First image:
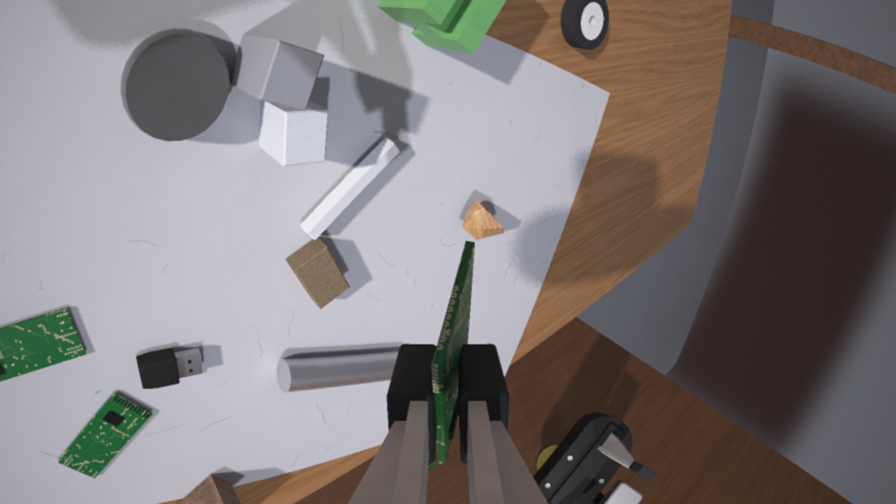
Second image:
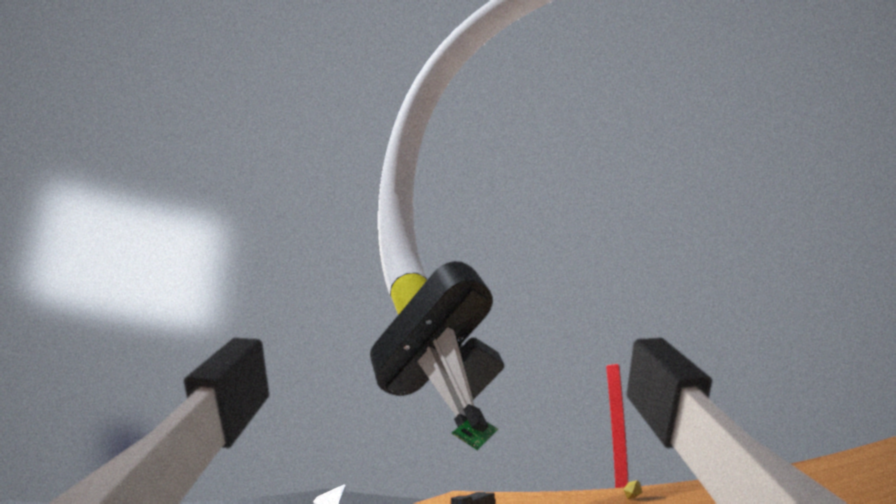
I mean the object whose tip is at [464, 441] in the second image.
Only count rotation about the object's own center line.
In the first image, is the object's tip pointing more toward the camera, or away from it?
Away
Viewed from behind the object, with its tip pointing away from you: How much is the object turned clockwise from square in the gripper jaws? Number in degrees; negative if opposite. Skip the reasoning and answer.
13
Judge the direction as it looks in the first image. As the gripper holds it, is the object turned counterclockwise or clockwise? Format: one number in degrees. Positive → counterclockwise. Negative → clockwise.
-13
